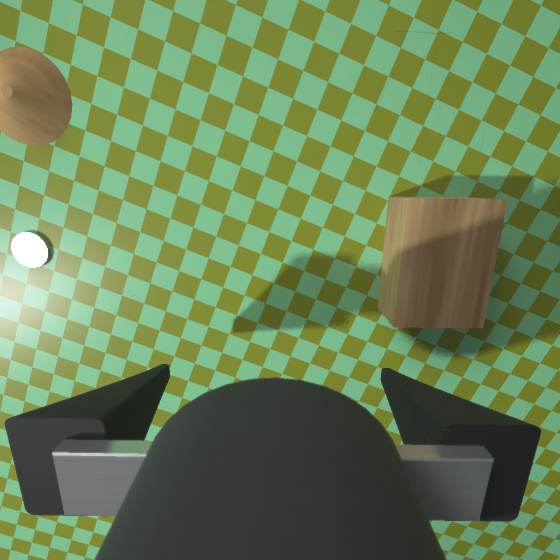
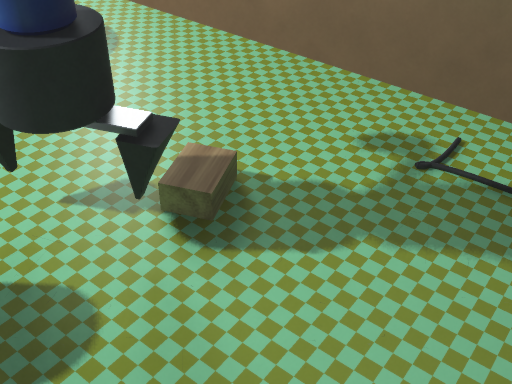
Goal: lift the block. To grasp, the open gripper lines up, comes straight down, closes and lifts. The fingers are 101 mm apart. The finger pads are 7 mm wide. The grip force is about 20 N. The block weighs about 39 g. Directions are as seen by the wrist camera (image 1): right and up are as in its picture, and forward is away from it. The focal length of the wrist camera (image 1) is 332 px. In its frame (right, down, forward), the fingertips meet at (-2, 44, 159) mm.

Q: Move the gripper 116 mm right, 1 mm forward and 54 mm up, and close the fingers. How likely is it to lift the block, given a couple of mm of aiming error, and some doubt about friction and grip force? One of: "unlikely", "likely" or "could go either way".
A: unlikely
